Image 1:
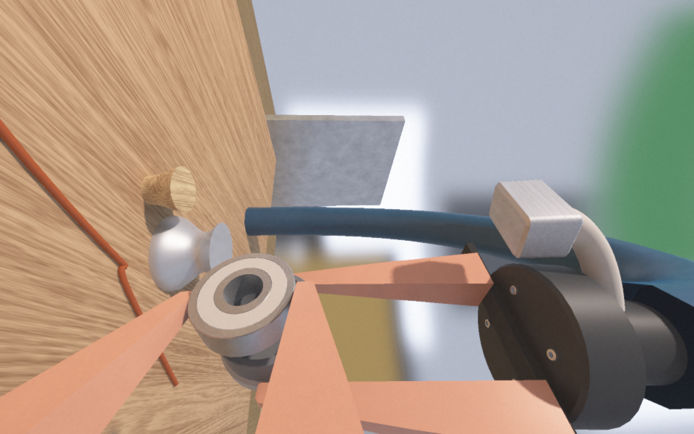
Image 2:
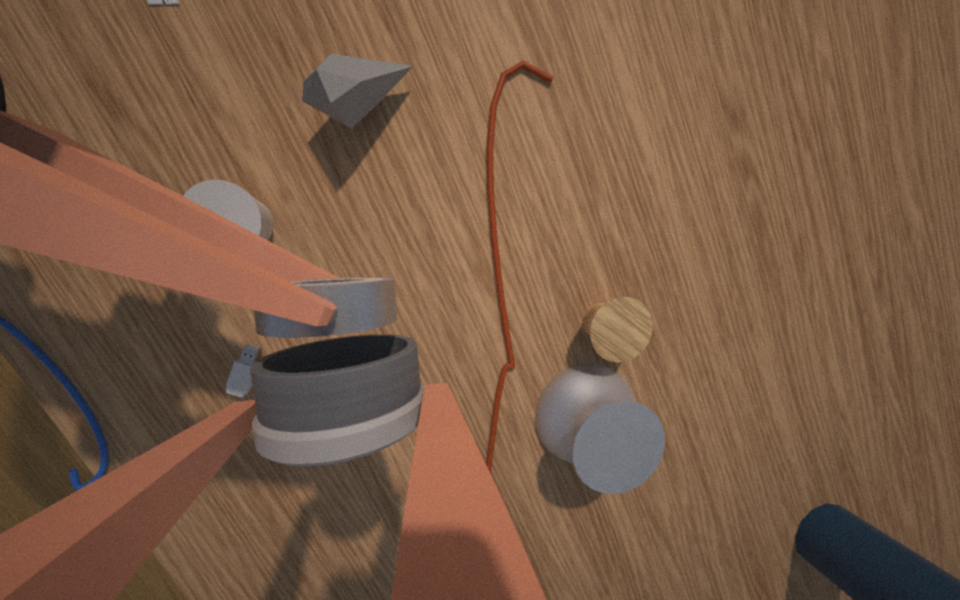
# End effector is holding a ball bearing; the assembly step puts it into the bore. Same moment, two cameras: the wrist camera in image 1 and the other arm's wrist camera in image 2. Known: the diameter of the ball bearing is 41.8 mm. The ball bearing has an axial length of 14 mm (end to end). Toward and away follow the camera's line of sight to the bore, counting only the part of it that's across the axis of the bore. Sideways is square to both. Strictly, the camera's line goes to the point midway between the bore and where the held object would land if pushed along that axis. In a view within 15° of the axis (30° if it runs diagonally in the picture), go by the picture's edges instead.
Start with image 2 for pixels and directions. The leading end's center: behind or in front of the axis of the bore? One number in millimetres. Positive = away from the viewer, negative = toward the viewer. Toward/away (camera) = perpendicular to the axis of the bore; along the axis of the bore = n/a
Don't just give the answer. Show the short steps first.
Image 2: leading end at [331, 323], bore at [339, 351]
Image 1: leading end at [251, 308], bore at [267, 312]
Let g be the gap along the axis, d the offset away from image 2's camera, and s the offset to the right in image 2
s ≈ -1.5 mm
In image 2 it looks 9.2 mm out along the axis: 0.98 g + 0.21 d = 9.2
In image 1 it looks -5.6 mm across the axis (right is positive): -0.98 d + 0.2 s = -5.6
Solving: g = 8.2 mm, d = 5.4 mm
Final answer: 5.4
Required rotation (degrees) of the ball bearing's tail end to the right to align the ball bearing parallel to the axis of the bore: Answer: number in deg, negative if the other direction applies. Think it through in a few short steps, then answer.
Leading end at [331, 323]
10 mm back along its center line: [328, 292]
If it were straight, that would be at [327, 292]
The difference has a component of 1.1 px to the right
At about 3.37 px/mm, that's 1.1 / 3.37 = 0.3 mm
Its tail end leans asin(0.3 / 10) = 2° that way, so its leading end points to the left
Final answer: -2
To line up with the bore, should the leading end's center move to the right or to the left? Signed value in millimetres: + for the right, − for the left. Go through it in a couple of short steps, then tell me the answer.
Leading end at [331, 323], bore at [339, 351]
Gap along the axis ≈ 8.2 mm
Pushed straight in, it lands at [334, 348]
Its miss has a component of 5.0 px to the left
Scale that way ≈ 3.37 px/mm
Offset = 5.0 / 3.37 = 1.5 mm
Final answer: 1.5
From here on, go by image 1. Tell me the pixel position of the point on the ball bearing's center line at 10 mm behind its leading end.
[245, 294]
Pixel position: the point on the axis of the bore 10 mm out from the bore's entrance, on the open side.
[262, 300]
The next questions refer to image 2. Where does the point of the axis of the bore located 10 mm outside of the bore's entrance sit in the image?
[335, 319]
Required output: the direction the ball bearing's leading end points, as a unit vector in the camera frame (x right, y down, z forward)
[0.03, 0.99, 0.12]
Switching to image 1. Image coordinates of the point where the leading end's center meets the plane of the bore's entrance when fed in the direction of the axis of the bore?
[255, 318]
